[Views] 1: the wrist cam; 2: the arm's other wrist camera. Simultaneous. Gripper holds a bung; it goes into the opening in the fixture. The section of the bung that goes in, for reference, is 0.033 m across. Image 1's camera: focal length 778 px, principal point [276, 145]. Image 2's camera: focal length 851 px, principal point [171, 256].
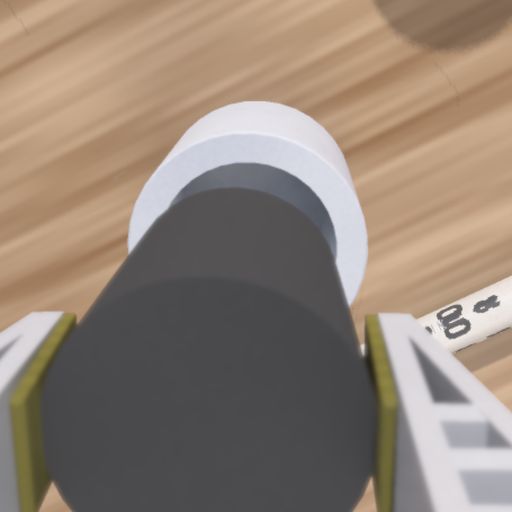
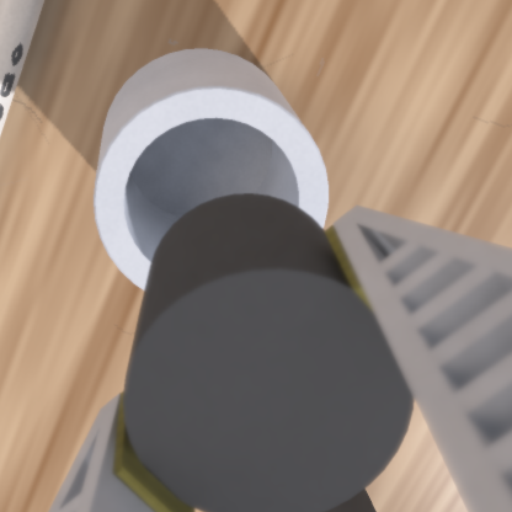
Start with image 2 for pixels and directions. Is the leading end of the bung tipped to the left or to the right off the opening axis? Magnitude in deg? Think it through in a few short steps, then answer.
Leading end at [244, 285]
30 mm back along its center line: [263, 378]
If it were straight, that would be at [270, 385]
The difference has a component of 5.3 px to the left
At about 7.88 px/mm, that's 5.3 / 7.88 = 0.7 mm
Its back end leans asin(0.7 / 30) = 1° that way, so its leading end points to the right
Final answer: 1° right
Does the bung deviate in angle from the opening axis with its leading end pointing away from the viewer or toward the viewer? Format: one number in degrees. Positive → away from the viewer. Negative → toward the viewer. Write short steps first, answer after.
If it were straight, the bung would be seen about 26° from end-on
It's seen about 24° from end-on
Its back end leans 26 - 24 = 2° toward the viewer, so its leading end points away from the viewer
Final answer: 2
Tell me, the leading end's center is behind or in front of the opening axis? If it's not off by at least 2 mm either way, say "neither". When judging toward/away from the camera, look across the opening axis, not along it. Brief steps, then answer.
Image 2: leading end at [244, 285], opening at [211, 204]
Image 1: leading end at [234, 287], opening at [247, 249]
Let g be the gap along the axis, d the offset away from image 2's camera, and s the offset to the right in image 2
s ≈ 2.1 mm
In image 2 it looks 13.9 mm out along the axis: 0.35 g + 0.94 d - 0.02 s = 13.9
In image 1 it looks 5.7 mm out along the axis: 0.33 g - 0.9 d - 0.28 s = 5.7
Solving: g = 29.5 mm, d = 3.8 mm
Final answer: Behind
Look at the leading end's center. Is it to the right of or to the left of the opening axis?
Right
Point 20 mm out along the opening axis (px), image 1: [240, 290]
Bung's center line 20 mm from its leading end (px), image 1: [222, 354]
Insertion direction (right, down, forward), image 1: [0.02, -0.19, 0.98]
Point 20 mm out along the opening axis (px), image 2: [220, 244]
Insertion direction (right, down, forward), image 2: [-0.03, -0.39, 0.92]
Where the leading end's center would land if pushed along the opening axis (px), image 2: [226, 219]
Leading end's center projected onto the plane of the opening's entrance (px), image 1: [246, 227]
